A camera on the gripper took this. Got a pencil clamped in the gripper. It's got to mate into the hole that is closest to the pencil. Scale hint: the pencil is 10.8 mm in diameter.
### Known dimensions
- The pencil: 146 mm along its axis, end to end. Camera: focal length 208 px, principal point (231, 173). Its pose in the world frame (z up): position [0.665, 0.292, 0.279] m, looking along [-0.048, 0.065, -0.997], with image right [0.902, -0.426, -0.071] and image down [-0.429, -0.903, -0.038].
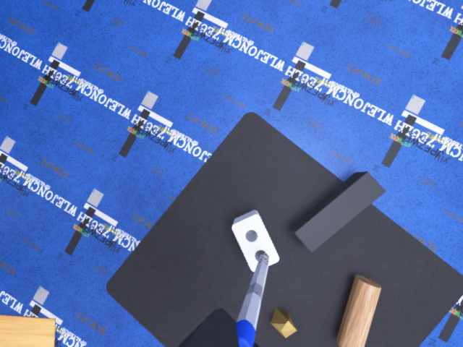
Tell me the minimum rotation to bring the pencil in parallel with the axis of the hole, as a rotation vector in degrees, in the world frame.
[6, 8, 0]
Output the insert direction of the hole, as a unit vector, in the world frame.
[0.00, 0.00, -1.00]
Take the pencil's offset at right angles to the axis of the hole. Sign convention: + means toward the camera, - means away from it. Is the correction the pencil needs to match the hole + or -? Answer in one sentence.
The correction is -.
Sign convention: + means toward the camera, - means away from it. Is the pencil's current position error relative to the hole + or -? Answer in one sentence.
The error is +.
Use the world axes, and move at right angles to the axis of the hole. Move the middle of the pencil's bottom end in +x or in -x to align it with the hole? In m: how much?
-x, 0.007 m
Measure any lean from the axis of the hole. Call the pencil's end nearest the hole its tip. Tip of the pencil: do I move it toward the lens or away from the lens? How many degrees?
Toward the lens, 4°
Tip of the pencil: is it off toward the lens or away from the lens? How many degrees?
Away from the lens, 4°
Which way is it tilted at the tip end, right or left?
right
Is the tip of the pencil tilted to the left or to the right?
The tip is tilted to the right.
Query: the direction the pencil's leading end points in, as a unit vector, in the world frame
[0.15, -0.10, -0.98]
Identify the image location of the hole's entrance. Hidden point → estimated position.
(261, 256)
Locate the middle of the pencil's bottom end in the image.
(266, 252)
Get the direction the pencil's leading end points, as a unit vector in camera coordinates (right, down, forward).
[0.24, 0.07, 0.97]
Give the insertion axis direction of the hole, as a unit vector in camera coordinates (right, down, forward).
[0.07, 0.04, 1.00]
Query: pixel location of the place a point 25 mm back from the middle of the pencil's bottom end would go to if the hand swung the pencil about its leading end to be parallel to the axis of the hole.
(268, 261)
